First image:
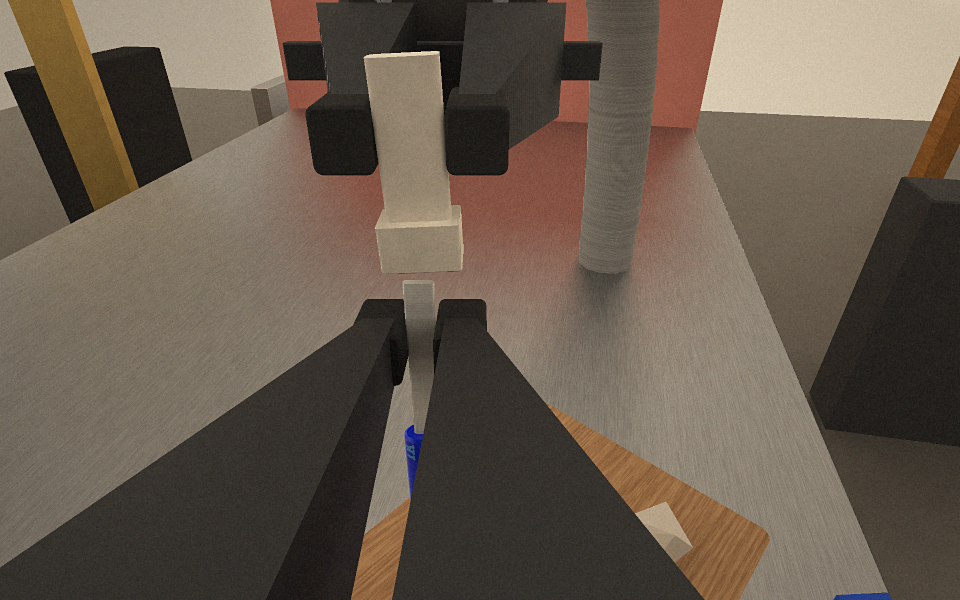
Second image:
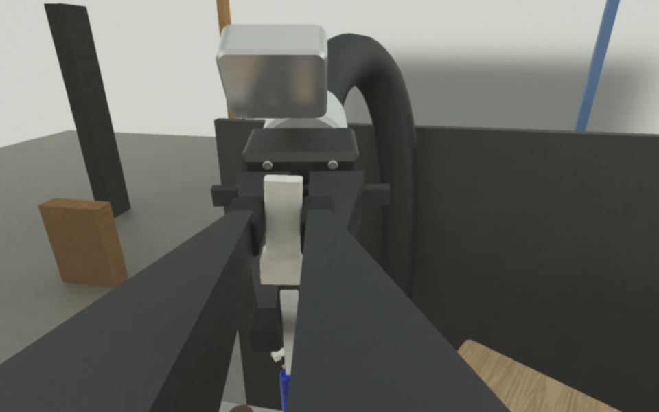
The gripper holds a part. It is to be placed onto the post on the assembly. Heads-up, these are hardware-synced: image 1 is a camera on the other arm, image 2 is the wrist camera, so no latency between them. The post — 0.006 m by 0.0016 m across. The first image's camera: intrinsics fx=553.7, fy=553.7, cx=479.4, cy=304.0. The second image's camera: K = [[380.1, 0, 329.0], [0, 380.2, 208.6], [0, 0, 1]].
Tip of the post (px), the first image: (418, 281)
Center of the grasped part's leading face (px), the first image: (424, 261)
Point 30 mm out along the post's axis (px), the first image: (407, 116)
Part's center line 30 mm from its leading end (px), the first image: (405, 84)
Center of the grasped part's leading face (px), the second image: (284, 276)
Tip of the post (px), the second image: (289, 291)
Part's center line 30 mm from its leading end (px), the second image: (283, 191)
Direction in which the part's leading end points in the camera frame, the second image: [-0.05, 0.90, 0.43]
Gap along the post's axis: 5 mm
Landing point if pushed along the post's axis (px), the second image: (284, 288)
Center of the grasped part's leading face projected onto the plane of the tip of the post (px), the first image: (425, 285)
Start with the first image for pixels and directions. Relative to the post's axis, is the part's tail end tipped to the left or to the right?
Left
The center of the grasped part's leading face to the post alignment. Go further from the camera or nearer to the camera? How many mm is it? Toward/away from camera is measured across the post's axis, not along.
Further, 2 mm
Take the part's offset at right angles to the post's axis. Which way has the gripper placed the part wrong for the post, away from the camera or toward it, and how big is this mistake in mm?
Toward the camera, 2 mm.
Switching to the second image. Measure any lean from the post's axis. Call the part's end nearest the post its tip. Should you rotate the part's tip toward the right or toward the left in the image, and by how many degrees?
Toward the right, 3°
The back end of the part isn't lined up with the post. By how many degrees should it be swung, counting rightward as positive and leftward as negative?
-3°
